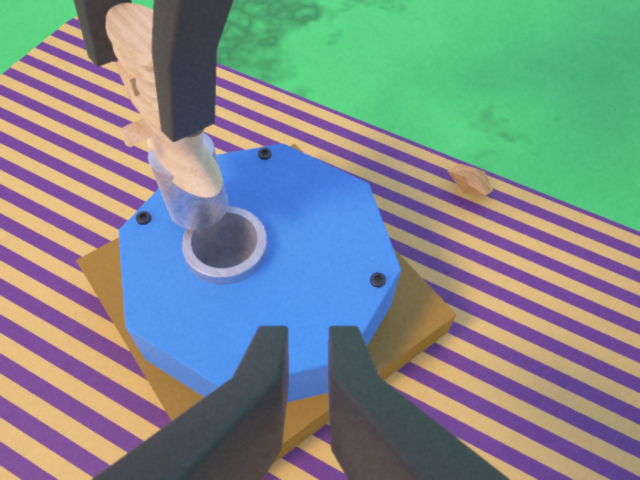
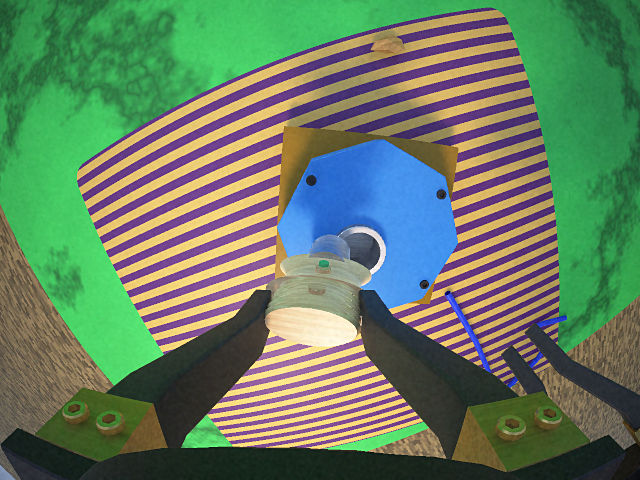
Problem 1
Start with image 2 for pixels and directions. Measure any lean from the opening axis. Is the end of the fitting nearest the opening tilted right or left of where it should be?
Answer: right
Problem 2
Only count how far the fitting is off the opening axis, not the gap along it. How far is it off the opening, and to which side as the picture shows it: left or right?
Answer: 15 mm to the left
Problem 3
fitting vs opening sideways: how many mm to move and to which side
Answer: 15 mm, right
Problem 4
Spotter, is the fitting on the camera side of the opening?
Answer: Yes
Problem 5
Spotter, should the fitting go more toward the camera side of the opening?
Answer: No
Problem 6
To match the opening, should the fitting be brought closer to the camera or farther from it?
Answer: Farther
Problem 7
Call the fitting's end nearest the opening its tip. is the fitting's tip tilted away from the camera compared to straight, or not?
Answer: yes
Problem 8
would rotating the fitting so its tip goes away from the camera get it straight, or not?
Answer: no
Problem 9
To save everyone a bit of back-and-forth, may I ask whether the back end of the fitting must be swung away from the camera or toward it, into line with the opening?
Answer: Away
